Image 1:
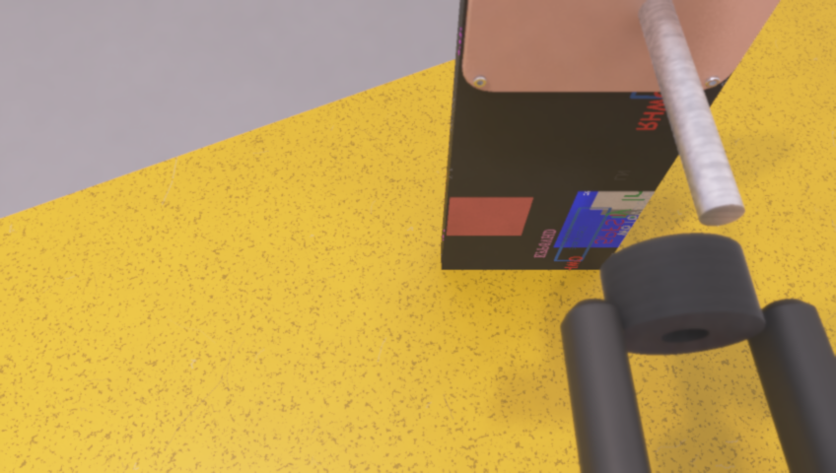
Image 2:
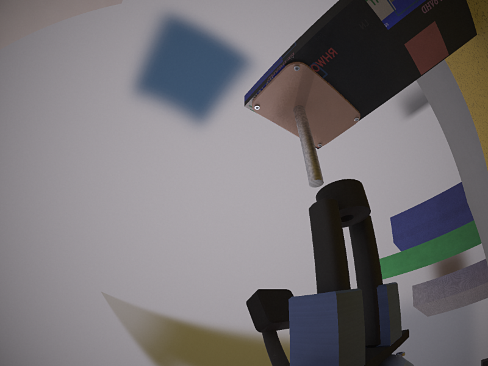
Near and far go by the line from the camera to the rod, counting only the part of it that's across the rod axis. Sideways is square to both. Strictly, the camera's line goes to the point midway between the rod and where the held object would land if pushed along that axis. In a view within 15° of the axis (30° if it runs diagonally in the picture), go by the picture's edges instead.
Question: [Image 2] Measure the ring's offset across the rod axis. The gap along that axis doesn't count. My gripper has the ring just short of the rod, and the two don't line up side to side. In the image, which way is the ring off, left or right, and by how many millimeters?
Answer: Right, 11.8 mm
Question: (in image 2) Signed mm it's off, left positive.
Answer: -11.8 mm
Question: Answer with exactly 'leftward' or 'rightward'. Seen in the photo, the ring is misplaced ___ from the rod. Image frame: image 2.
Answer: rightward
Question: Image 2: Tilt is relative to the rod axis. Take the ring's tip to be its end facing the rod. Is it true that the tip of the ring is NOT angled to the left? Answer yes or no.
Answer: no
